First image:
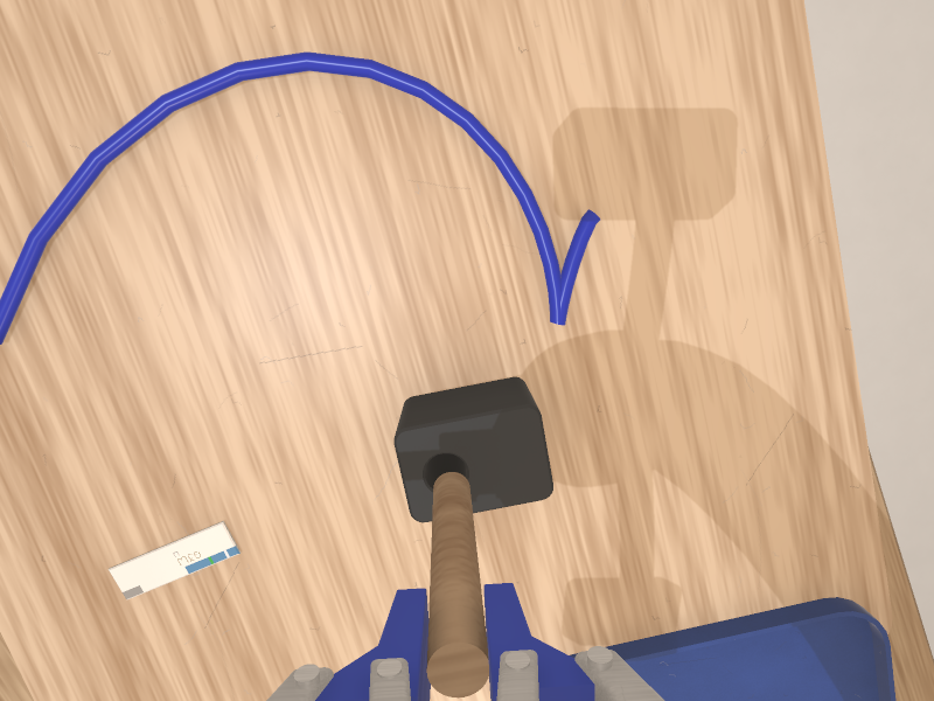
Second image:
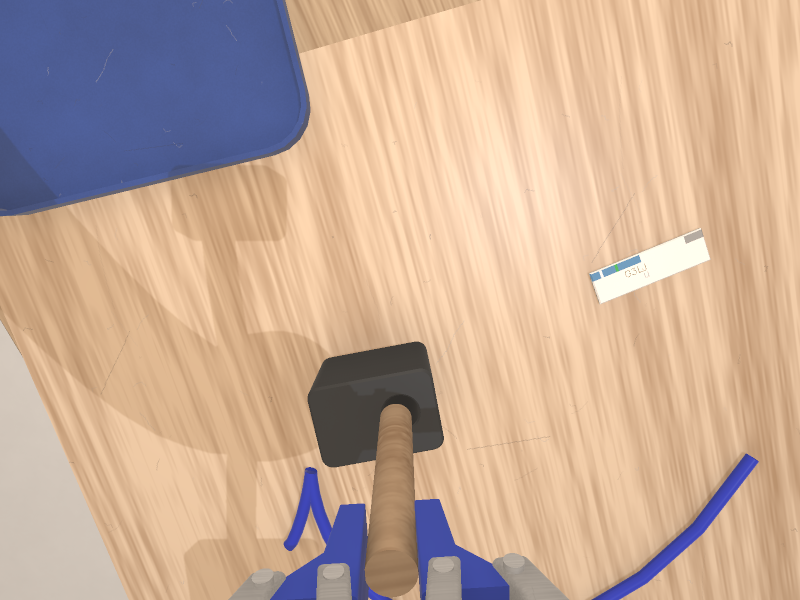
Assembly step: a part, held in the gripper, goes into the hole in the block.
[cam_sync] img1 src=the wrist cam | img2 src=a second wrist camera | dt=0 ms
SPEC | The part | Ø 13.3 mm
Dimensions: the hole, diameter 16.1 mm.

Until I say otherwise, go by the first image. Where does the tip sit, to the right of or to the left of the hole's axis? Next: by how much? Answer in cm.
0.22 cm right
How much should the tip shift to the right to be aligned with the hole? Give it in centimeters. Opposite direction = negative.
-0.22
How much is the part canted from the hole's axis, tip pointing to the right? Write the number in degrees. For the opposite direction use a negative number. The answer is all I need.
-0.8
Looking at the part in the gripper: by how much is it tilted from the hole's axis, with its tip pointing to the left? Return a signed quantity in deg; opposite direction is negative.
0.8
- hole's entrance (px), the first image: [446, 474]
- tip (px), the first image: [451, 489]
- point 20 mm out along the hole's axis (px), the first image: [445, 497]
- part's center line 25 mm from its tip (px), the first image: [453, 522]
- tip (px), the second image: [395, 418]
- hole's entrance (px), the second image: [400, 412]
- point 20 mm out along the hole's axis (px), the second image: [401, 433]
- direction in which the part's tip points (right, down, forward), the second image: [0.00, -0.19, 0.98]
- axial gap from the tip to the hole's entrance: 0.97 cm
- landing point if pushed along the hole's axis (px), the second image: [395, 409]
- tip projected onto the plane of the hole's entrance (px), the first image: [451, 478]
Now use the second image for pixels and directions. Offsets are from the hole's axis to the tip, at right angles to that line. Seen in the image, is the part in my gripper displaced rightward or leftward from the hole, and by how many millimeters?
Leftward, 2.1 mm
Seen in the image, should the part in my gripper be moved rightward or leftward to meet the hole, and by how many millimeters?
Rightward, 2.1 mm
